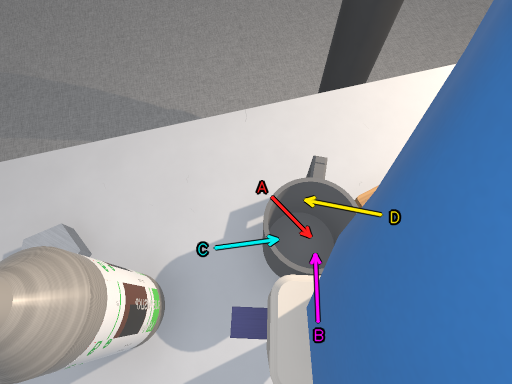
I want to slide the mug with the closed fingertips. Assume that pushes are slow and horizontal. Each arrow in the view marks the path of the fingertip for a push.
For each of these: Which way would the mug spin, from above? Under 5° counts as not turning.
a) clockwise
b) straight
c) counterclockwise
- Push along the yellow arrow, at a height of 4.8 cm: c
